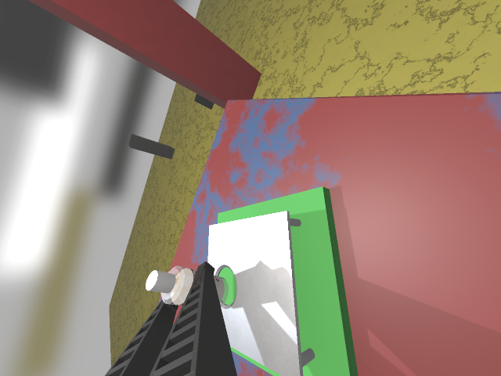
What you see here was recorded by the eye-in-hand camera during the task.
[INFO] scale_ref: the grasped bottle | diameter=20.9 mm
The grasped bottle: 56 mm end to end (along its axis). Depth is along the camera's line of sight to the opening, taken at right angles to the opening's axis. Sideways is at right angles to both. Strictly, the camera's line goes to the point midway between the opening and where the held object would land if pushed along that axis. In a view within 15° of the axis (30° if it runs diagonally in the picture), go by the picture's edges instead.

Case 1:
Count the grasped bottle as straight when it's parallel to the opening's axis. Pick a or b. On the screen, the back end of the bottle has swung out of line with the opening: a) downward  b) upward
b

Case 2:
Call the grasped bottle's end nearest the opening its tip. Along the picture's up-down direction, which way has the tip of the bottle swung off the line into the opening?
Downward

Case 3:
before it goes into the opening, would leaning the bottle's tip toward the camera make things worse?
no

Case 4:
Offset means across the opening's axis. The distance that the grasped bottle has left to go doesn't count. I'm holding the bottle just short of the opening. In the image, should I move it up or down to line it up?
up

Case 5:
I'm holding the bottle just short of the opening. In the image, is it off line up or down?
down

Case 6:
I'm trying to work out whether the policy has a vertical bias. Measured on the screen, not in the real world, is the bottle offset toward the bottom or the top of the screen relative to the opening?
Bottom
